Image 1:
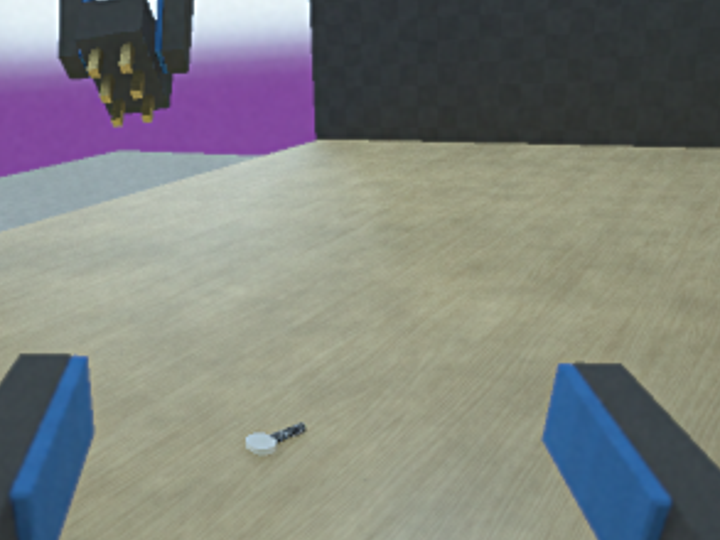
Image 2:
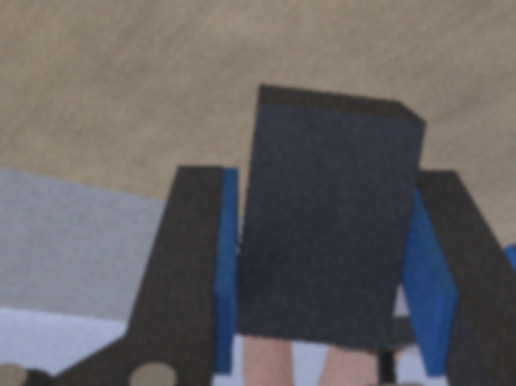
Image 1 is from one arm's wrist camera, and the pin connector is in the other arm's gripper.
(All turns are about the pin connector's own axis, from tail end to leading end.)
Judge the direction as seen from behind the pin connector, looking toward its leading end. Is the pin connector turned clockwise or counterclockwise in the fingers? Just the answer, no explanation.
clockwise
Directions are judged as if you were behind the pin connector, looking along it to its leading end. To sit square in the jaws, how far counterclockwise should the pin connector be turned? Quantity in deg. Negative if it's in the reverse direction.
+6
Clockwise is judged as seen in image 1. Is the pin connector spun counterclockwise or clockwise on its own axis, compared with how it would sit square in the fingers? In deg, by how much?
counterclockwise, 6°
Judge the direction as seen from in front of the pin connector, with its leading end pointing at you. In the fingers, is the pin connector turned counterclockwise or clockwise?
counterclockwise
